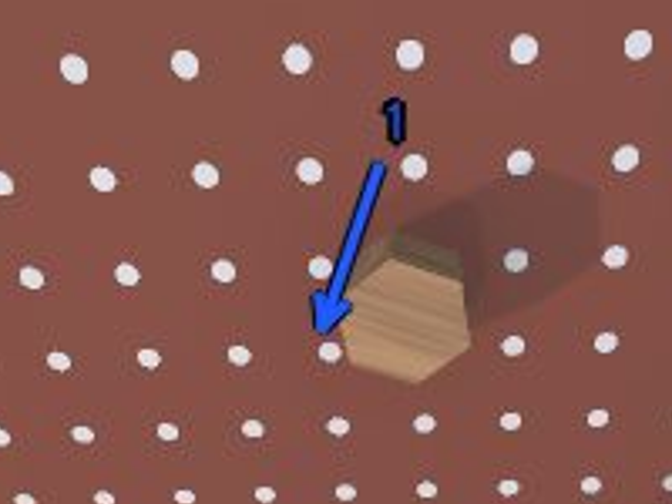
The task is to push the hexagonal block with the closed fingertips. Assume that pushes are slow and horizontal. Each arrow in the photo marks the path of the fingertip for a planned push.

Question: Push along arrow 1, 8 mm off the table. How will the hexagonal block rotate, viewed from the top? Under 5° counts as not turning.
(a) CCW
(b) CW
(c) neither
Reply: a
